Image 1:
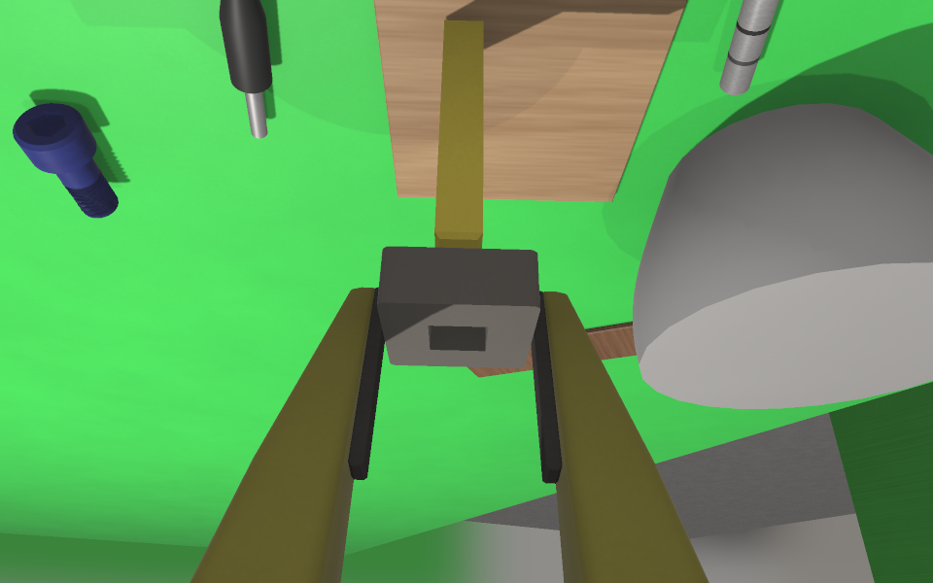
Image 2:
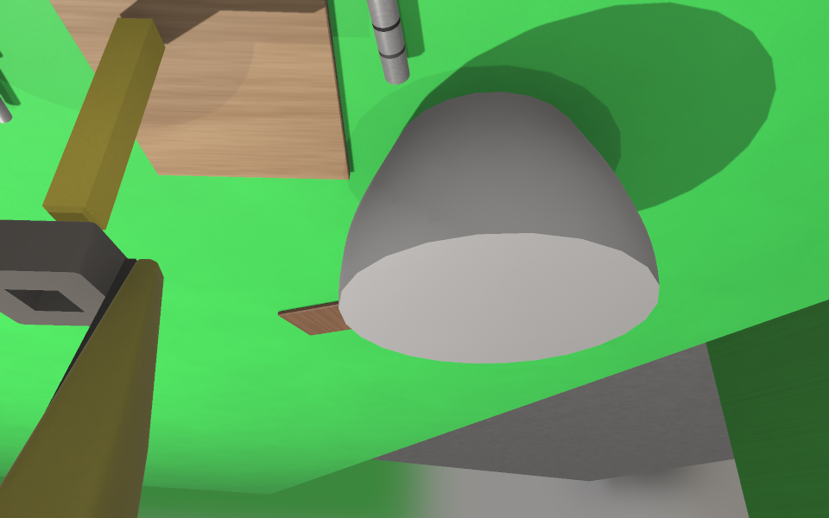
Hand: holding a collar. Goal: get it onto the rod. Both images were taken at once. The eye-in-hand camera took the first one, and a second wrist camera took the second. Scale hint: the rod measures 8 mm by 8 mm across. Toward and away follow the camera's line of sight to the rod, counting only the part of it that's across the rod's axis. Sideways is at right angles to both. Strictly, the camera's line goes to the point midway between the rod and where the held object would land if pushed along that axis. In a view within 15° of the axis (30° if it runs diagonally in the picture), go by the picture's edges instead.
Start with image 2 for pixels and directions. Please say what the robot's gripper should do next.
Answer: It's lined up and straight, so guide it straight on.
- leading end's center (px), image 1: (459, 285)
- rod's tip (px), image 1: (458, 249)
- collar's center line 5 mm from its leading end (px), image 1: (458, 312)
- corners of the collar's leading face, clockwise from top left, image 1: (381, 244), (538, 248), (522, 318), (394, 315)
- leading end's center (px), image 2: (63, 253)
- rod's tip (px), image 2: (73, 221)
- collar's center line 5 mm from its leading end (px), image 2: (54, 277)
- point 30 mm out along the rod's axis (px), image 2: (18, 374)
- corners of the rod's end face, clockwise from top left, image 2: (47, 212), (81, 213), (98, 231), (65, 230)
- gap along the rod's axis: 7 mm
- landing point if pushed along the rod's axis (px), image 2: (74, 221)
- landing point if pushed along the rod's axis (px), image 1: (460, 249)
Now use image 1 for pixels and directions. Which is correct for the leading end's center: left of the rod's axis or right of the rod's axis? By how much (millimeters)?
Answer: 0 mm
